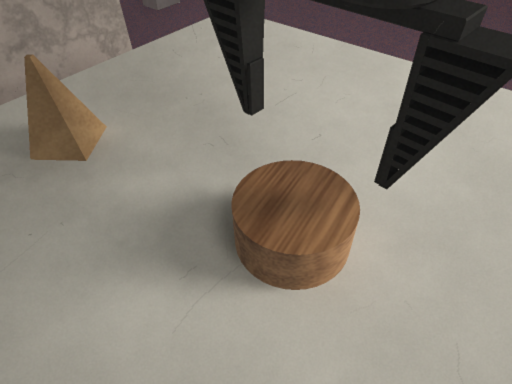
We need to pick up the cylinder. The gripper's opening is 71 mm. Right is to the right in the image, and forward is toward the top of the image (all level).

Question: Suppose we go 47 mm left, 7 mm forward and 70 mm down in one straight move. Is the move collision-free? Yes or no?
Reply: No
